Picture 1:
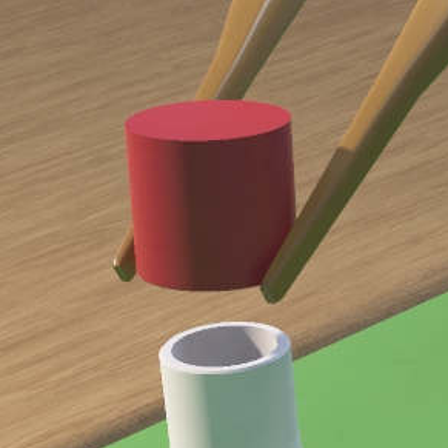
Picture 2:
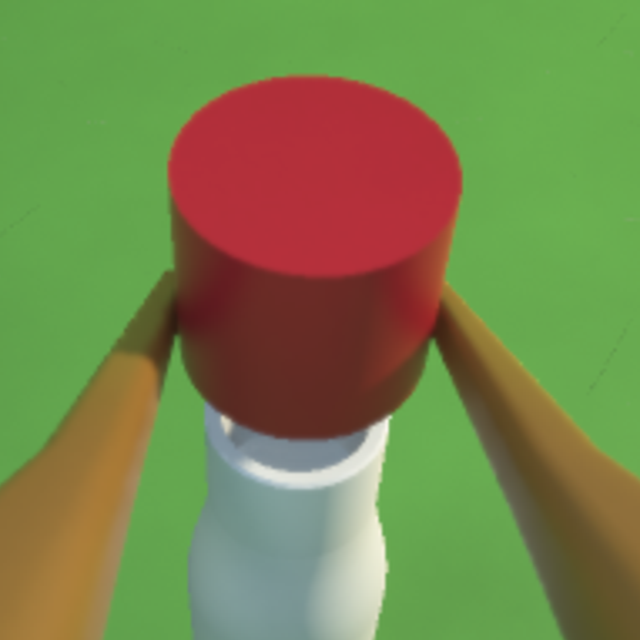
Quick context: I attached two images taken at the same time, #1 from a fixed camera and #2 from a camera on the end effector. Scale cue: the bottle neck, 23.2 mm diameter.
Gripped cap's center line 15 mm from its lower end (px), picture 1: [212, 185]
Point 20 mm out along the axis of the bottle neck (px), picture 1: [213, 240]
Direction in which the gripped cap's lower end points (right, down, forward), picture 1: [0.00, 0.94, 0.35]
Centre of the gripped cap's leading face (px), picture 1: [218, 267]
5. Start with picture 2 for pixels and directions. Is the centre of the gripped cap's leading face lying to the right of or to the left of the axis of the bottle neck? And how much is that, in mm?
0.3 mm right
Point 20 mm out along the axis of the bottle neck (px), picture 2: [303, 300]
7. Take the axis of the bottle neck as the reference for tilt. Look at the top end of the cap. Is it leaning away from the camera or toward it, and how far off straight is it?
Toward the camera, 4 degrees
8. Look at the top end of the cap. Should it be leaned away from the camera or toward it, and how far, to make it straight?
Away from the camera, 4 degrees
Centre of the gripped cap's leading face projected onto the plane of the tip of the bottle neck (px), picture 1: [226, 343]
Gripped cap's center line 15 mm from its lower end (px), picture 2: [310, 248]
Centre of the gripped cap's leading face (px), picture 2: [303, 337]
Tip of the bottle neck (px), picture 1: [224, 345]
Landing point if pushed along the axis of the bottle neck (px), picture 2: [298, 416]
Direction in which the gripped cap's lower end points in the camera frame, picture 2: [-0.03, 0.75, 0.66]
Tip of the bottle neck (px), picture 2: [297, 410]
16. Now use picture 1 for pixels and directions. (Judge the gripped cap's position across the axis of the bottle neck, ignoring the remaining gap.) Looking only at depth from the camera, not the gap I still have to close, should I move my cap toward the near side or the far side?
Toward the near side.
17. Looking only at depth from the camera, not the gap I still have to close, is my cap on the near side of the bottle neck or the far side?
It's on the far side.
